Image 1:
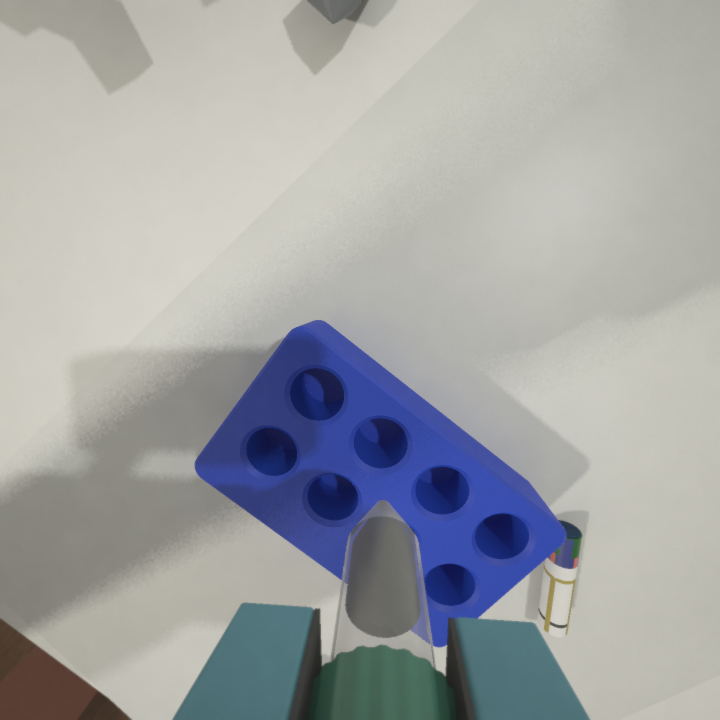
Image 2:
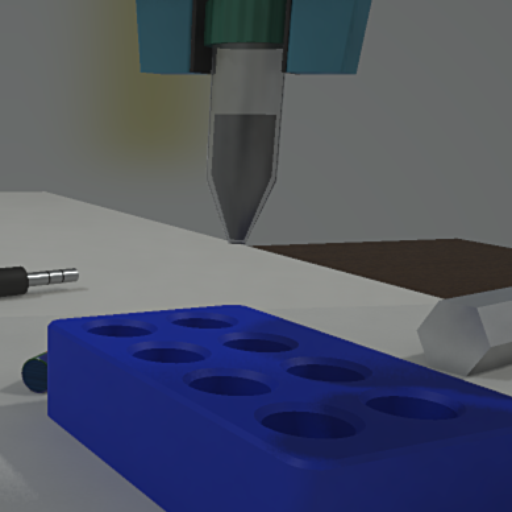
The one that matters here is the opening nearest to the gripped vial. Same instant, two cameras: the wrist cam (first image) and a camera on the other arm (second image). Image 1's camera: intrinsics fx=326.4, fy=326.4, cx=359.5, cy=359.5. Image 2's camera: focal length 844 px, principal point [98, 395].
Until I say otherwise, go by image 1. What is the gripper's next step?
It's lined up and straight, so slide it straight in.

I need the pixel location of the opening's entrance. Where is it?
[380, 445]

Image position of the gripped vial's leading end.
[383, 506]

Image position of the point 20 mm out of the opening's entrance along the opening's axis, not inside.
[379, 482]

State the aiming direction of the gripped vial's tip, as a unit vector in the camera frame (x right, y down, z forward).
[0.07, -0.20, 0.98]

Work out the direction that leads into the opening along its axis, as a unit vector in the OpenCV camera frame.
[0.08, -0.20, 0.98]

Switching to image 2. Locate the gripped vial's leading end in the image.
[236, 243]

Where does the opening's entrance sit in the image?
[230, 381]

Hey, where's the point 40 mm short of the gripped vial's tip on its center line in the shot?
[251, 20]

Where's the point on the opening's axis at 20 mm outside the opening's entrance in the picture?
[237, 284]

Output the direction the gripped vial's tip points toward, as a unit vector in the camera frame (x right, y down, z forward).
[-0.02, 0.95, 0.31]

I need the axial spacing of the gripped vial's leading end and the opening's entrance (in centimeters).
2.78 cm

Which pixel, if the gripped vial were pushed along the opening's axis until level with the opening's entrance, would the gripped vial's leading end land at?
[226, 379]

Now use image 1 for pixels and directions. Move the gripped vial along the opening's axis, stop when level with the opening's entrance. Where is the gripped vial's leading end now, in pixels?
[383, 448]
